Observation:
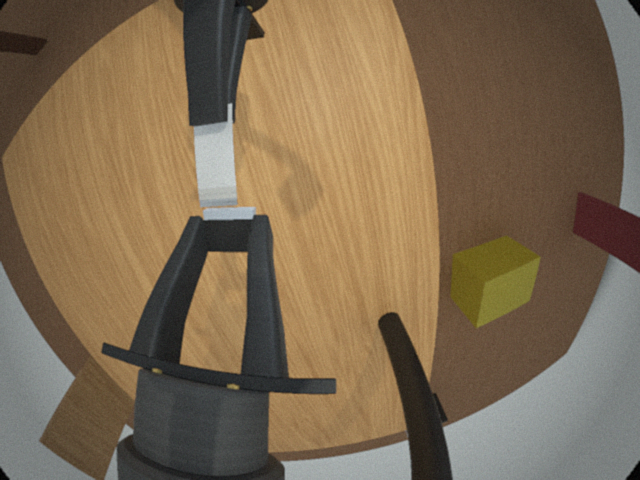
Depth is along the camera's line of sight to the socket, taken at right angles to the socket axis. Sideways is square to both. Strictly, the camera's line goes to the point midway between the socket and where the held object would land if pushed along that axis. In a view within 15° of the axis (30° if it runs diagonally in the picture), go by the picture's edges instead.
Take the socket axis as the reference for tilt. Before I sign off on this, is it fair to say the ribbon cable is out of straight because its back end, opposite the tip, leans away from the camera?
Yes
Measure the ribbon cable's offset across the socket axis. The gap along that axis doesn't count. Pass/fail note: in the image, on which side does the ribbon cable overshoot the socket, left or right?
Left
